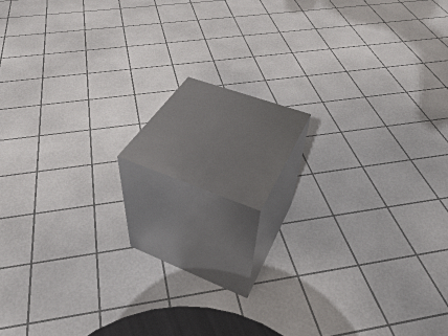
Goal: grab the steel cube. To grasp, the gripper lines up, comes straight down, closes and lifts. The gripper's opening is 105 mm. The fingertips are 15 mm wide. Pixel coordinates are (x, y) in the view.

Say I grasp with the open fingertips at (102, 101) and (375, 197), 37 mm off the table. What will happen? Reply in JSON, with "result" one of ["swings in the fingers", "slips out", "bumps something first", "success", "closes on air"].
{"result": "success"}
